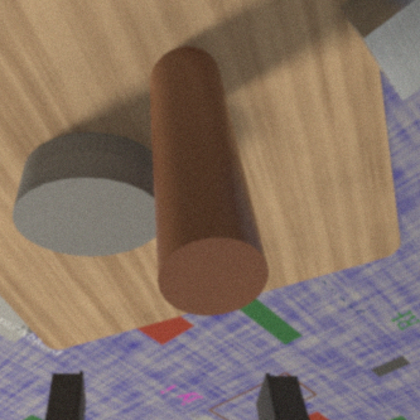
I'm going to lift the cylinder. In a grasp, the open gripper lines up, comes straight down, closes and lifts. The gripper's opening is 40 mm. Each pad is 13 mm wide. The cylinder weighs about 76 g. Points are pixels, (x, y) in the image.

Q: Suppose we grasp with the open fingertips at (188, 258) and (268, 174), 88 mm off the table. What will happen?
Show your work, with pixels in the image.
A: Way in: clear.
The fingers overlap it by 31 mm from their tips.
Width at the pads: 28 mm
Once gripped, the pads press on it about 10° from head-on.
Weight: about 76 g
Center of mass: (195, 159), 10 mm horizontally from the middle of where it's gripped
The pads can hold that.
Answer: It's held firmly, and lifts cleanly.
